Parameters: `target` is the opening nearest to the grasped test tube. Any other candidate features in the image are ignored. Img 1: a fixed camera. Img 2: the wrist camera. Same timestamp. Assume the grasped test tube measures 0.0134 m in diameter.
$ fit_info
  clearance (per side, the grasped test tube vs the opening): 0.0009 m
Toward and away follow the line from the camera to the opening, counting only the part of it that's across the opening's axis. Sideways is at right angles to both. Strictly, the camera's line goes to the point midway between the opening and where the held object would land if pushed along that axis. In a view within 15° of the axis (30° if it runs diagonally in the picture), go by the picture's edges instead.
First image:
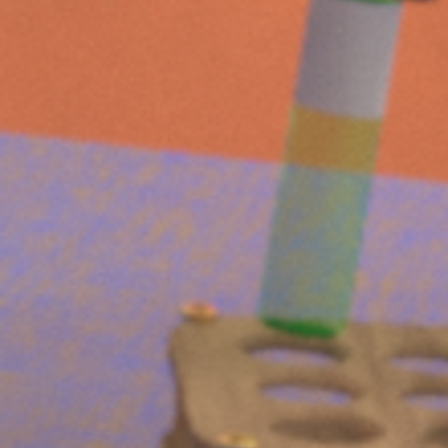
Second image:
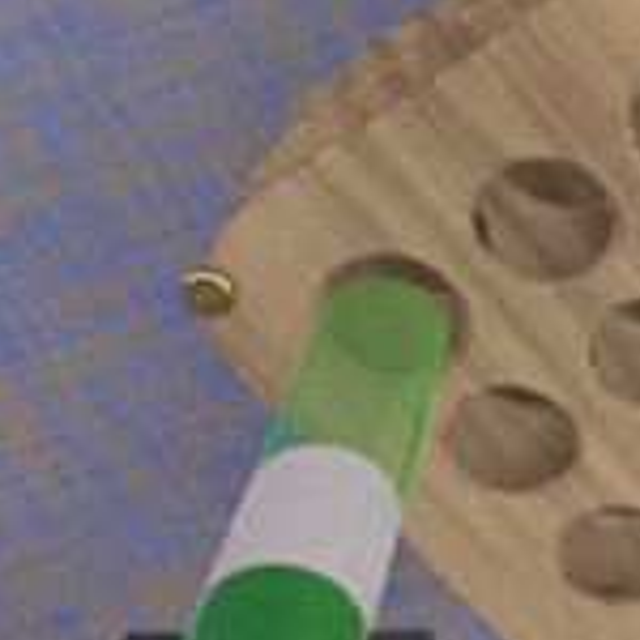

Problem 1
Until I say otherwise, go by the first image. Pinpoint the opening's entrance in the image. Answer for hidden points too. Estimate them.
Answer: (294,348)
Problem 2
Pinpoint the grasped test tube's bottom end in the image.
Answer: (299,328)
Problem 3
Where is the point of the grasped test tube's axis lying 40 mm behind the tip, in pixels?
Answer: (345,63)
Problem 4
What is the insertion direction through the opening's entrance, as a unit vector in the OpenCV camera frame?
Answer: [-0.09, 0.95, 0.29]
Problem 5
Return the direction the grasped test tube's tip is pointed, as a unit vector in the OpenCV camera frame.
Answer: [-0.17, 0.96, 0.24]
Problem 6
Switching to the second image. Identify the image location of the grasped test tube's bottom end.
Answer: (385,327)
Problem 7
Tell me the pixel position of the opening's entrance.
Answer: (391,321)
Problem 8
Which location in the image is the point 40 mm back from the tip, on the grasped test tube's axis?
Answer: (307,556)
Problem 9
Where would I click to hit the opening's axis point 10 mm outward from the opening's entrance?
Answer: (372,375)
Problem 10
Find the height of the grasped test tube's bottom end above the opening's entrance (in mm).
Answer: 3 mm
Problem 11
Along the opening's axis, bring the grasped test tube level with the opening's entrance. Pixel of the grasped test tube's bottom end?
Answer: (390,312)
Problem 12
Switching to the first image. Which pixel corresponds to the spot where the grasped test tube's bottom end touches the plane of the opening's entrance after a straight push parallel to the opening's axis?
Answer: (298,347)
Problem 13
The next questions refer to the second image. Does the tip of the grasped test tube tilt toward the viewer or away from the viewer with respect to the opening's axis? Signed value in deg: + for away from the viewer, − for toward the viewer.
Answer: 5.3
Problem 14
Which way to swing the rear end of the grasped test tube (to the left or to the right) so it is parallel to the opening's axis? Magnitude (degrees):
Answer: Left, 0.7 degrees
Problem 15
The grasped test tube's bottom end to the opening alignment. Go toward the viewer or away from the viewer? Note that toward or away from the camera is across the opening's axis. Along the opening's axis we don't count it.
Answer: Away
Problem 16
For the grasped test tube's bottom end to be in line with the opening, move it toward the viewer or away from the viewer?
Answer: Away
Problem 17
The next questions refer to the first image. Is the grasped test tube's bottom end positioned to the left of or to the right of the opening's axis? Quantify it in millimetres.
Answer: Right, 1 mm
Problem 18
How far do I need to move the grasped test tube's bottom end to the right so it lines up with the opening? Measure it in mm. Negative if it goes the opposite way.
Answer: -1
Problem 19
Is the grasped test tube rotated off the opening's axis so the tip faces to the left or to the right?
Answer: Left
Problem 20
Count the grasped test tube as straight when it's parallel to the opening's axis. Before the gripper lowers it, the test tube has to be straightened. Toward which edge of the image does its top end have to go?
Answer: Left
